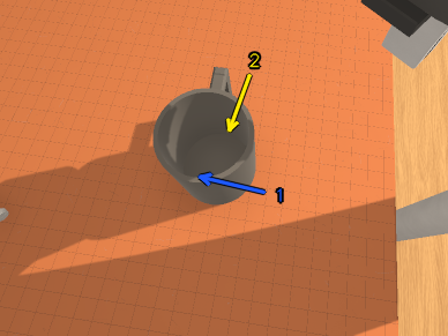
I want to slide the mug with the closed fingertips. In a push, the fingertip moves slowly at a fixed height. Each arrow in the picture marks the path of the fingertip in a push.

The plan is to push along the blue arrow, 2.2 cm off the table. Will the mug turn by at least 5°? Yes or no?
Yes
